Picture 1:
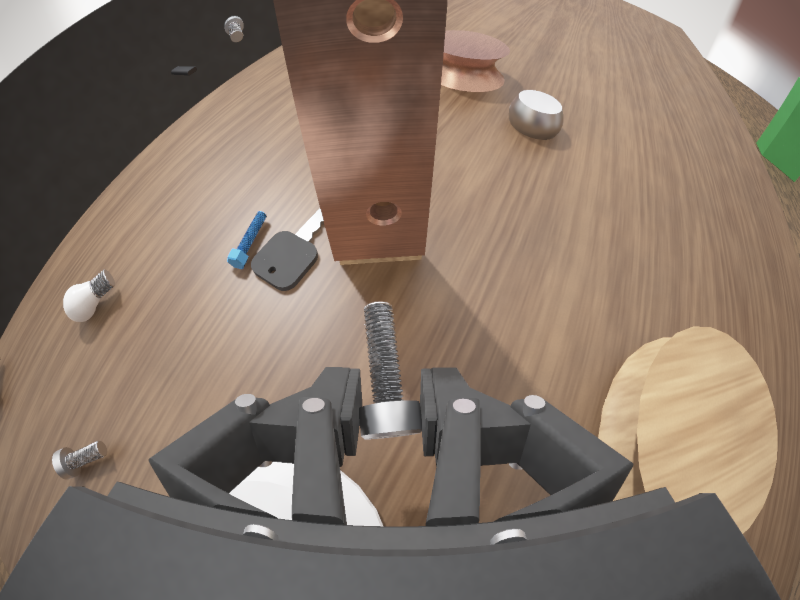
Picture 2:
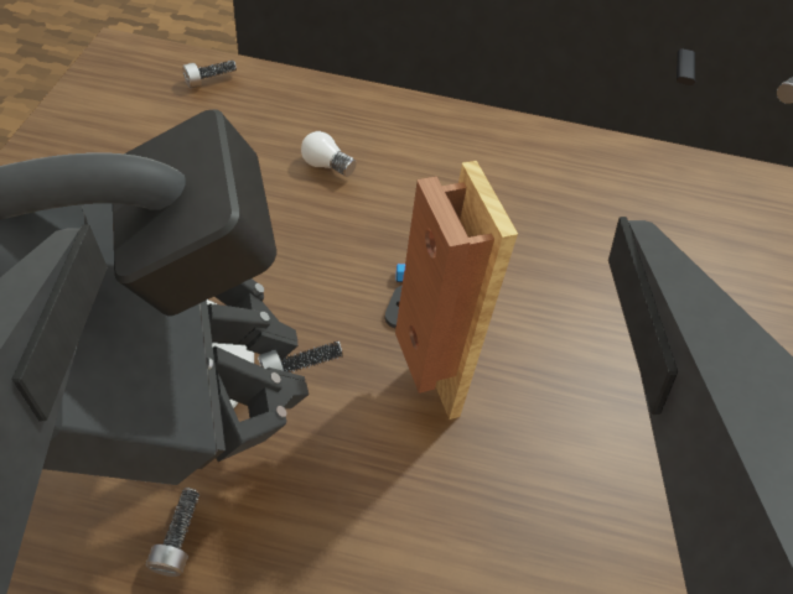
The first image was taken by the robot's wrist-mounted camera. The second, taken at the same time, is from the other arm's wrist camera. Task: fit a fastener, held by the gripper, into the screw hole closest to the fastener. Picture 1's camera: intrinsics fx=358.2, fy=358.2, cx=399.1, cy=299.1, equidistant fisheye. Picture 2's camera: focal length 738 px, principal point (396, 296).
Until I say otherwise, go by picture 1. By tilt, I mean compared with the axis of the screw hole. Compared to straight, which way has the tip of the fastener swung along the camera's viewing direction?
Toward the camera
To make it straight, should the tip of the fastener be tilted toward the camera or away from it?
The tip should be tilted 4° away from the camera.
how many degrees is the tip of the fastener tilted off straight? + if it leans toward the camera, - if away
+4°
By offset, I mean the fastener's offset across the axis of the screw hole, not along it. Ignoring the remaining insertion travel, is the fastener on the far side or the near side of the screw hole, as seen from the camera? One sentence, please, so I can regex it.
It is on the far side.
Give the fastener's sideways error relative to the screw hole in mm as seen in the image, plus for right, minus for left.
-3.3 mm
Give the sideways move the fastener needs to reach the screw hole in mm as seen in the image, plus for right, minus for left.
+3.3 mm
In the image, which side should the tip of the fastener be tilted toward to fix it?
Right
